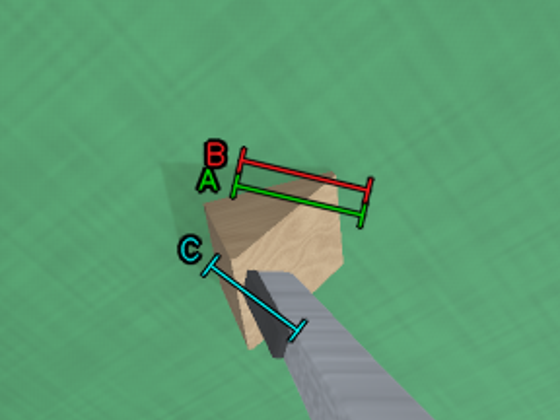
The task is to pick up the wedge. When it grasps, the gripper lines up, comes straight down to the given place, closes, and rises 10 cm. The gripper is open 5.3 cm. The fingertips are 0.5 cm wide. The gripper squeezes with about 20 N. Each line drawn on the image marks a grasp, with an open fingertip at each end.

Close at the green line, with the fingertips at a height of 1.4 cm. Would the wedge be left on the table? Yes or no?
Yes
